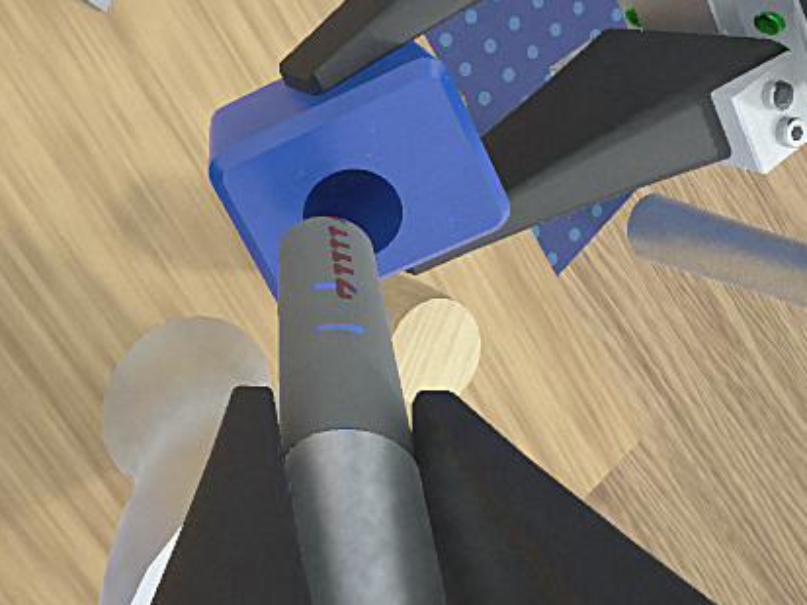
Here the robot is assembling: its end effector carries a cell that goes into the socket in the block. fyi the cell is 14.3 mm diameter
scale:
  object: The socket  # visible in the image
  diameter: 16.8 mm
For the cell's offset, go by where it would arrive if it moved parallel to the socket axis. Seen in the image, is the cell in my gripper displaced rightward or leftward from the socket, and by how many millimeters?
Leftward, 6.2 mm
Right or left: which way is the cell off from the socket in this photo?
It's off to the left.
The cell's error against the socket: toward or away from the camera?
Toward
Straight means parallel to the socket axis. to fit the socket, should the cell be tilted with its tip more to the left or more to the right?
left
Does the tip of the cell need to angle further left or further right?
Further left
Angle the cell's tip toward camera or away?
away
